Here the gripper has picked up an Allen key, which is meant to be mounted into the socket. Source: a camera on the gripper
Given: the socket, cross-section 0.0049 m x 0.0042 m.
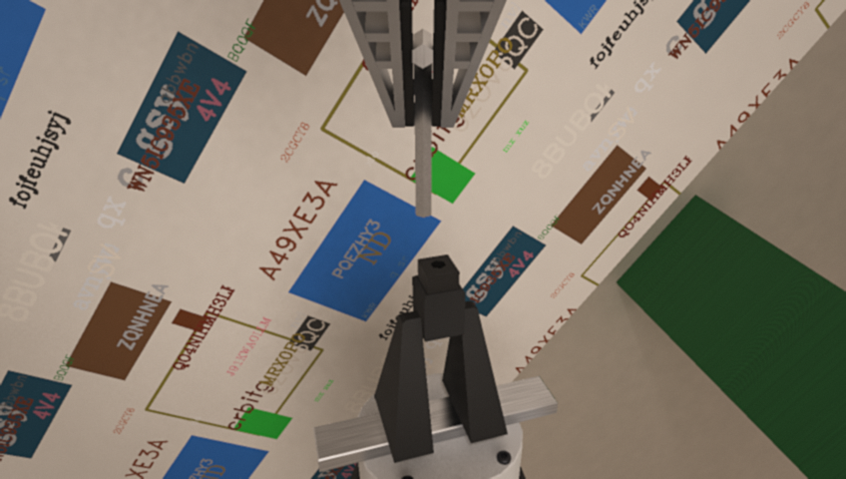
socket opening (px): (438, 264)
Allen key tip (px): (423, 213)
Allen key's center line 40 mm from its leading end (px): (422, 50)
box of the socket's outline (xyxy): [430, 260, 445, 268]
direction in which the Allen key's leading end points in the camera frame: [0.00, 0.86, 0.51]
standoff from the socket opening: 25.5 mm
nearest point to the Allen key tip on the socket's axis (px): (438, 187)
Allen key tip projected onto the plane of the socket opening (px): (424, 296)

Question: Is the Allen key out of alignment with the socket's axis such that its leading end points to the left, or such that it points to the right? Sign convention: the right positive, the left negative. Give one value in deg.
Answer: 0

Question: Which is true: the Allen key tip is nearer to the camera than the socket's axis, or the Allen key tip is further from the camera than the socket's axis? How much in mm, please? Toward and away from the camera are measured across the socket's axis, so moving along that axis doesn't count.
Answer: nearer, 17.0 mm

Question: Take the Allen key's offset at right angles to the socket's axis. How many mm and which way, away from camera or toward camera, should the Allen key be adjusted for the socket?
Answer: 17.0 mm away from the camera.

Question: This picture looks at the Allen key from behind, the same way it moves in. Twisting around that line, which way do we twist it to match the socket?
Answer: Counterclockwise.

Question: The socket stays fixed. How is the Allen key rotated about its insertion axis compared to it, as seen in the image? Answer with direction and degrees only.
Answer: clockwise 16 degrees

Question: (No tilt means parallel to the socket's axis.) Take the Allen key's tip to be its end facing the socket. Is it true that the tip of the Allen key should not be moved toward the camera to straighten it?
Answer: No

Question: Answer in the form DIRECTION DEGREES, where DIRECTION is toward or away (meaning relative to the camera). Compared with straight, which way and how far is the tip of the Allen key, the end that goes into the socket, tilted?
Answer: away 2
